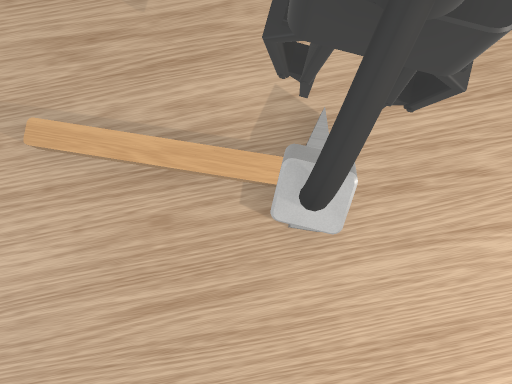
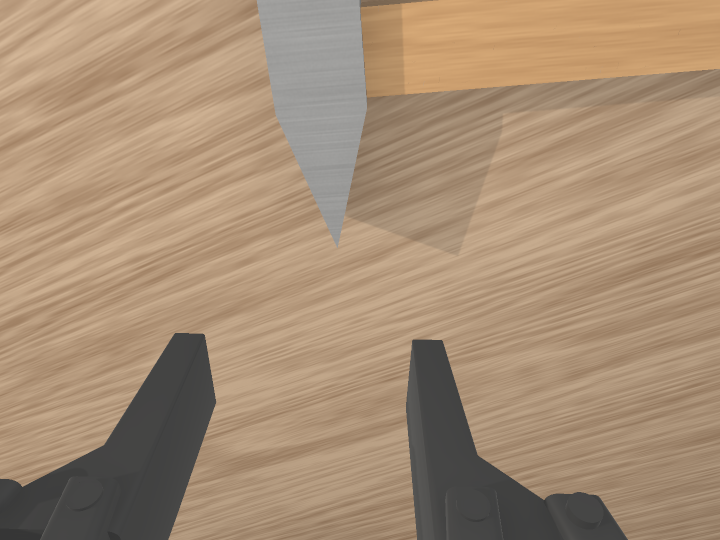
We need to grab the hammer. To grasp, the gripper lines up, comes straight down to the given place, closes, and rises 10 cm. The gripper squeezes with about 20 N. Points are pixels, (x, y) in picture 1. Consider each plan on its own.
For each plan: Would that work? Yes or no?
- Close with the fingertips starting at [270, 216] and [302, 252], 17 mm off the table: No
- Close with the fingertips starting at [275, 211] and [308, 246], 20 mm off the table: No
